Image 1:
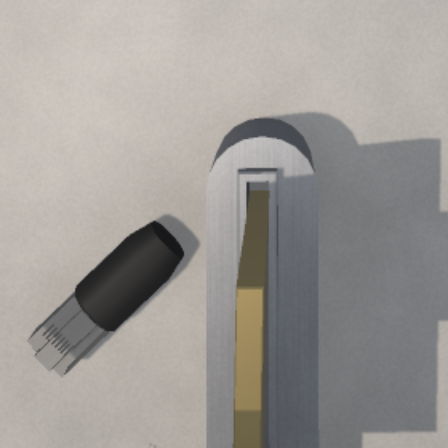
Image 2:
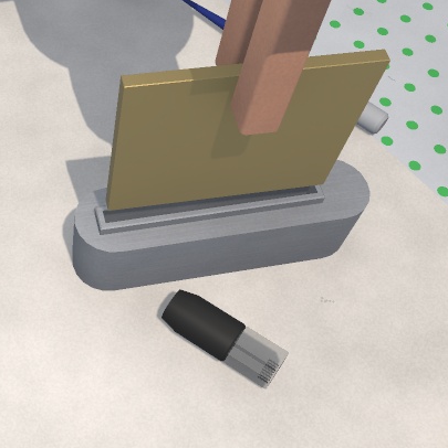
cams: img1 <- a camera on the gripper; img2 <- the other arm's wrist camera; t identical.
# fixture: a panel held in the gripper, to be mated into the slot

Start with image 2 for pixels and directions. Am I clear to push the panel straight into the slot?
Yes. It's lined up and straight, so guide it straight in.
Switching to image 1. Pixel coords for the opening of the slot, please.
(257, 345)
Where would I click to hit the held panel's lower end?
(256, 357)
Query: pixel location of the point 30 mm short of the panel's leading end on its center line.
(251, 440)
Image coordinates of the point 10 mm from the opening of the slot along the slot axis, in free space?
(256, 367)
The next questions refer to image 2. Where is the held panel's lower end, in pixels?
(215, 192)
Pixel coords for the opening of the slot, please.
(211, 201)
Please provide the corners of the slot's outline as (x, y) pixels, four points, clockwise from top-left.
(102, 210), (312, 181), (317, 192), (105, 223)
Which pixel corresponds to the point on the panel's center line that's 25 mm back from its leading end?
(233, 140)
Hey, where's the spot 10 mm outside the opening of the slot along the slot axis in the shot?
(218, 182)
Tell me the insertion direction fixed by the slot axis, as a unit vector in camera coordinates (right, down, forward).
[-0.04, 0.50, 0.86]
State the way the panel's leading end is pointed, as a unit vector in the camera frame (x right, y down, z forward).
[-0.05, 0.50, 0.86]
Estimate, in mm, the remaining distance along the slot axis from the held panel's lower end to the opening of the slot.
5.0 mm
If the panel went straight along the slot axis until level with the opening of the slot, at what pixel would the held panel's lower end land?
(212, 201)
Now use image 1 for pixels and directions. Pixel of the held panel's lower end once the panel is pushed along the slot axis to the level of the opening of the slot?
(257, 346)
